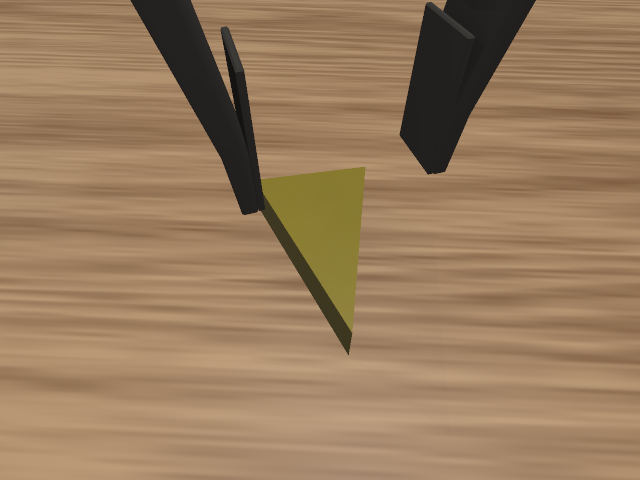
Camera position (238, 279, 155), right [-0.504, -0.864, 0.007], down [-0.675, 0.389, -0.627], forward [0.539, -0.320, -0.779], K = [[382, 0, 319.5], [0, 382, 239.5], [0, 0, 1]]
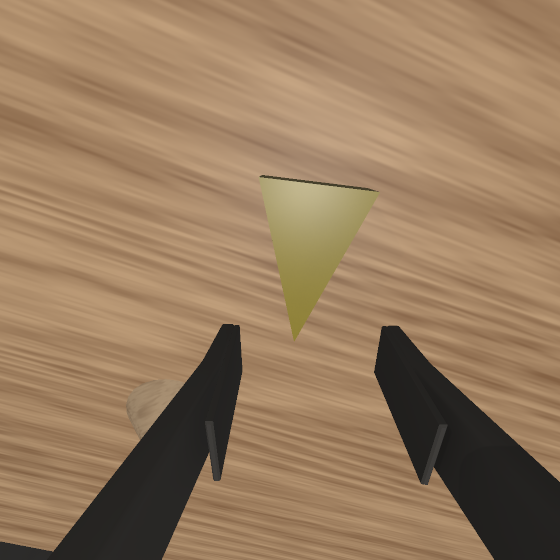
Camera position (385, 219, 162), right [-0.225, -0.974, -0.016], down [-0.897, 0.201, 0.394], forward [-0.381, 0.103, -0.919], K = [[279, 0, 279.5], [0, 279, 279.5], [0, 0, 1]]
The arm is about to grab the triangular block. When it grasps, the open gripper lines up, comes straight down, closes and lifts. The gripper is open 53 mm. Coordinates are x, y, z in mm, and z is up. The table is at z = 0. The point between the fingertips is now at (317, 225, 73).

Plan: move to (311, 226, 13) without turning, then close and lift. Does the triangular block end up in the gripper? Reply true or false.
true

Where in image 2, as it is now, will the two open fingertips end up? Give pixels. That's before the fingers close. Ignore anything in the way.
(257, 295) and (346, 295)

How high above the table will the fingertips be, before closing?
13 mm

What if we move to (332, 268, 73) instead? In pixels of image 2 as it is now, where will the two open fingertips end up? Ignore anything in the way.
(122, 336) and (258, 338)

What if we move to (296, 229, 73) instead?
(246, 390) and (372, 392)

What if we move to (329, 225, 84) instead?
(226, 340) and (384, 341)

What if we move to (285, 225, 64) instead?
(263, 391) and (377, 392)

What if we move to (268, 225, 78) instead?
(270, 445) and (391, 447)

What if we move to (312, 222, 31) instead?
(260, 305) and (360, 306)

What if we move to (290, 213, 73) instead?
(286, 394) and (412, 396)
